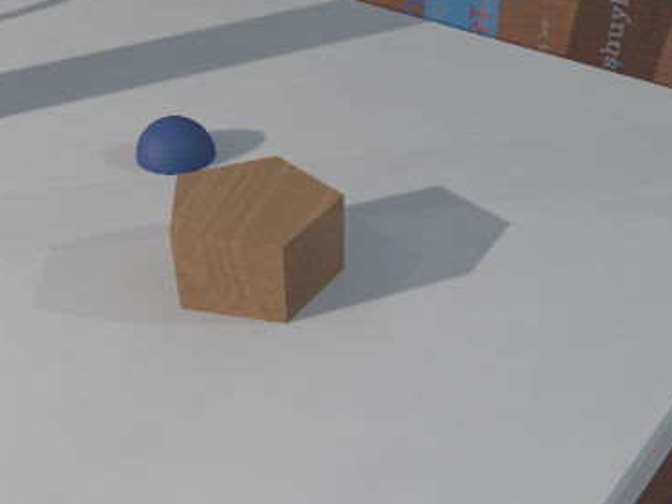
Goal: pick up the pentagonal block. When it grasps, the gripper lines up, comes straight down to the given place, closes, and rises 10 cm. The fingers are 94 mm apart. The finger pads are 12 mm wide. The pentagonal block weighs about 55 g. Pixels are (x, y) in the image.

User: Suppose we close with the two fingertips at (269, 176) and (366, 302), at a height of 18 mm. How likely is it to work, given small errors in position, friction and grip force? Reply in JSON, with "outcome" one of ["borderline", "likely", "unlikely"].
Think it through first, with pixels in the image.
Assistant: Way in: clear.
The fingers overlap it by 15 mm from their tips.
Width at the pads: 48 mm
Once gripped, the pads press on it about 20° from head-on.
Weight: about 55 g
Center of mass: (253, 237), 21 mm horizontally from the middle of where it's gripped
The pads can hold that.
Answer: {"outcome": "likely"}
